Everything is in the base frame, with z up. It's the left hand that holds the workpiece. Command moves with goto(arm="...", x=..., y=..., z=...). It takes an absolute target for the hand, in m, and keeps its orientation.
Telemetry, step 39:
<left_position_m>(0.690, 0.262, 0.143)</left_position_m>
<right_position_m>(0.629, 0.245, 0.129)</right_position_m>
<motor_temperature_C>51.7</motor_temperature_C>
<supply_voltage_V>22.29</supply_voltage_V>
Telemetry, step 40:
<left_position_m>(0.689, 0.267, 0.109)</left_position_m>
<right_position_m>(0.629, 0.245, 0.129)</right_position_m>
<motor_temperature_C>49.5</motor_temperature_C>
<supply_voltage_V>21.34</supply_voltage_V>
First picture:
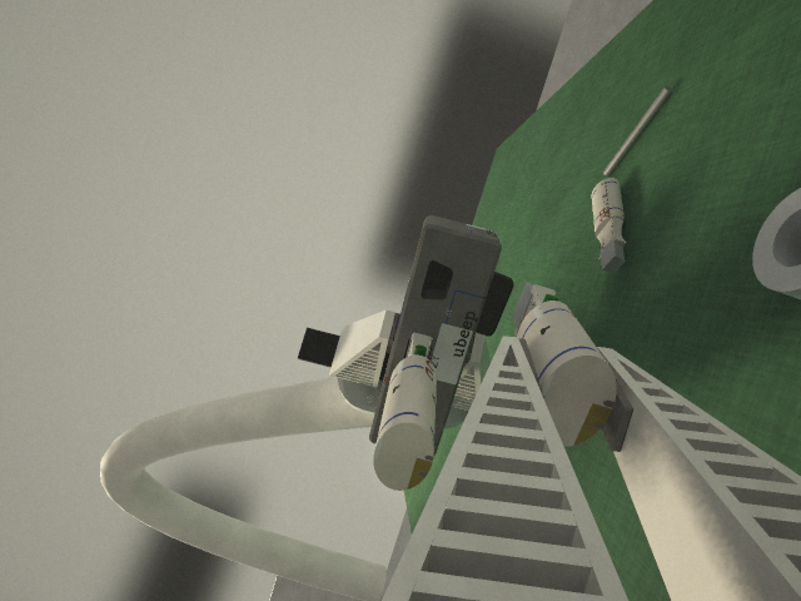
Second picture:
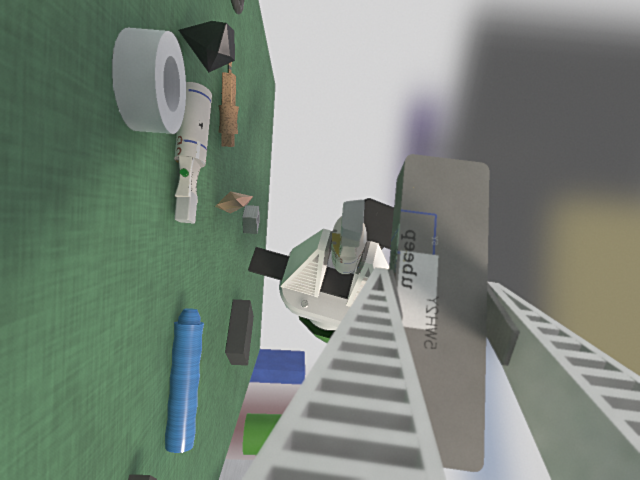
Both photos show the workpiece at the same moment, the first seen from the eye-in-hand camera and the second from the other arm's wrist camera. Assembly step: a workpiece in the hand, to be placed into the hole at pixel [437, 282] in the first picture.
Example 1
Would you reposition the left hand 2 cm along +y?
goto(arm="left", x=0.689, y=0.287, z=0.109)

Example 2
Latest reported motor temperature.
49.5 C

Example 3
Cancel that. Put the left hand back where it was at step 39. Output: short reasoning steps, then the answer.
Now at (0.689, 0.267, 0.109)
Move by (0.001, -0.005, 0.034)
x: 0.689 + 0.001 = 0.690
y: 0.267 - 0.005 = 0.262
z: 0.109 + 0.034 = 0.143
So: goto(arm="left", x=0.690, y=0.262, z=0.143)
